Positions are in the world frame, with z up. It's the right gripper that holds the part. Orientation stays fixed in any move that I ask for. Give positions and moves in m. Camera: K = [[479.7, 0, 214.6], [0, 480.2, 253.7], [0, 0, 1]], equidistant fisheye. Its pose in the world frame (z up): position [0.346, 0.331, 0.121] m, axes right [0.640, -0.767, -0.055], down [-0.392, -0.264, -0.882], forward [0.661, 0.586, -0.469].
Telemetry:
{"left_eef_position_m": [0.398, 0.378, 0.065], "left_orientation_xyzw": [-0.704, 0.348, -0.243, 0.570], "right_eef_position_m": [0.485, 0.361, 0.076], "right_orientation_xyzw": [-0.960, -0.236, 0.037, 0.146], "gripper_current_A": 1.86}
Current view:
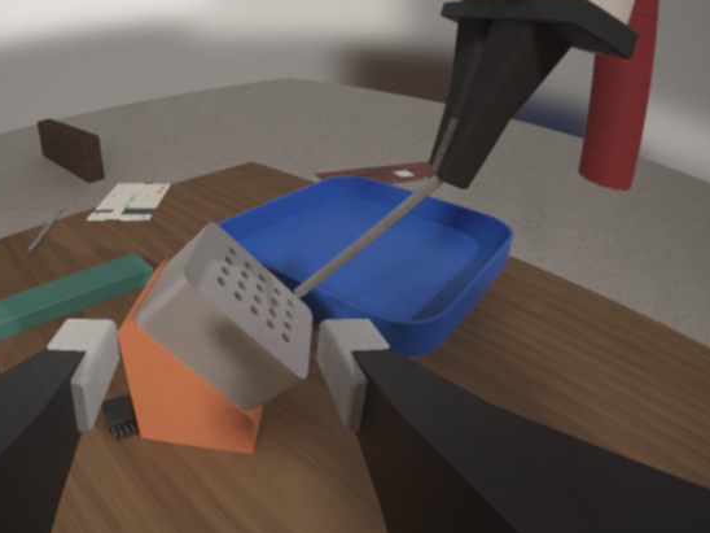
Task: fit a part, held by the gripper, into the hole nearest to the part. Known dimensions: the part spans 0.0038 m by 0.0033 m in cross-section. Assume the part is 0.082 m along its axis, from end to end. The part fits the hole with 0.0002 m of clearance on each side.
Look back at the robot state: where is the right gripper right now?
[0.485, 0.361, 0.076]

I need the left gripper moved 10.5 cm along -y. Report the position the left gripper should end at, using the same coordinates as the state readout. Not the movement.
[0.398, 0.273, 0.065]

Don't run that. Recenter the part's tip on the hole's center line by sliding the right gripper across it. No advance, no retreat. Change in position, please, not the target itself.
[0.000, 0.000, 0.000]
